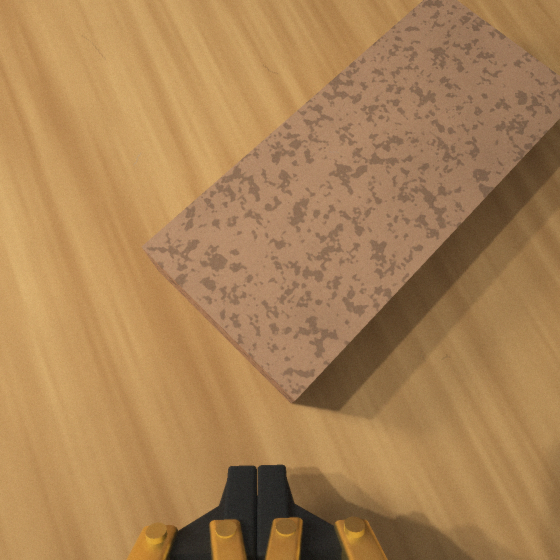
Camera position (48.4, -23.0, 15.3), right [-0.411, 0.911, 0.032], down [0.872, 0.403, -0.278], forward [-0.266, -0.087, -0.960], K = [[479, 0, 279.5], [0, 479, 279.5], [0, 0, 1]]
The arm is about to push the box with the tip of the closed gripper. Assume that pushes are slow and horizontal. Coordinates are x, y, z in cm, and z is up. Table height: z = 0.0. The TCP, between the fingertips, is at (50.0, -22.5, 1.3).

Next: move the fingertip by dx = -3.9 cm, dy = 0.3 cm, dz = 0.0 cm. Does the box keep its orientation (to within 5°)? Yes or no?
Yes

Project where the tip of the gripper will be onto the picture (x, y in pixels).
(323, 357)
